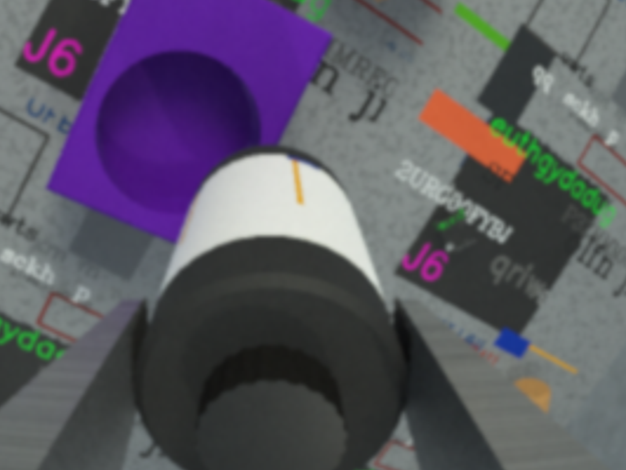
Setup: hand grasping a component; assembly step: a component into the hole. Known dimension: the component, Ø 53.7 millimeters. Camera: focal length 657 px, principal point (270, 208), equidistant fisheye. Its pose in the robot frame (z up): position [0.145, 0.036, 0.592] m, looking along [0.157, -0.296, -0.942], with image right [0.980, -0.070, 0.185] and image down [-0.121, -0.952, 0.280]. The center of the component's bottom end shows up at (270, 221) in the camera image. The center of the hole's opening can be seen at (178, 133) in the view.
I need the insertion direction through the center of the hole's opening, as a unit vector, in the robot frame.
[0.00, 0.00, -1.00]
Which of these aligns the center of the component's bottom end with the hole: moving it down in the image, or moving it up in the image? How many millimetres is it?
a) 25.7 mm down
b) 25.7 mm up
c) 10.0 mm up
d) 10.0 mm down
b
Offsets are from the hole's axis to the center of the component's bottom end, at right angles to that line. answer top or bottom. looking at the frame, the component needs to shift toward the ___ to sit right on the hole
top
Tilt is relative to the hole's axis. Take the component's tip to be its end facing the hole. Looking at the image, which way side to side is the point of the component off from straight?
Right
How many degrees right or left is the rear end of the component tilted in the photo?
11° left.
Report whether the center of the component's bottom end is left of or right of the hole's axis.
Right
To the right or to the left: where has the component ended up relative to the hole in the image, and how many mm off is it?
To the right, 28.4 mm
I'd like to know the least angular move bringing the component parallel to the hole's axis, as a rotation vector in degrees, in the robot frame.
[-1, 11, 0]
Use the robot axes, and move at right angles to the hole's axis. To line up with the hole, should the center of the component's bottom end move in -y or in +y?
+y
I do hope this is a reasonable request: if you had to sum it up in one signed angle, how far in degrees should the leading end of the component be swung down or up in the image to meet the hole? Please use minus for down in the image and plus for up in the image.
-2°
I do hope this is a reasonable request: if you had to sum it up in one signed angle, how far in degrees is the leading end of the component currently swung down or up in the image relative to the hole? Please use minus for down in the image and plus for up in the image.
+2°
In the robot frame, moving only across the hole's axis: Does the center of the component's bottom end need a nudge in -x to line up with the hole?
Yes
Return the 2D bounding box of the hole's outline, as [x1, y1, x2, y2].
[95, 50, 261, 214]
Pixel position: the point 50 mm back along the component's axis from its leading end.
(270, 284)
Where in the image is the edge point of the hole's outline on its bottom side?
(181, 213)
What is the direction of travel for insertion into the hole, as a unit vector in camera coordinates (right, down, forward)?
[-0.19, -0.28, 0.94]
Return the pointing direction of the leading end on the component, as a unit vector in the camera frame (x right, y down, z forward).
[0.00, -0.32, 0.95]
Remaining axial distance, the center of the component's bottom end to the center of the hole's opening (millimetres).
Can't tell exactly when looking along the axis: roughly 22 to 47 mm. A side view would settle it.
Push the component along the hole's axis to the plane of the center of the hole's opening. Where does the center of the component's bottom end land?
(256, 197)
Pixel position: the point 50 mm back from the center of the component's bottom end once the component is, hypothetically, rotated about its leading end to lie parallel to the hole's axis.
(305, 277)
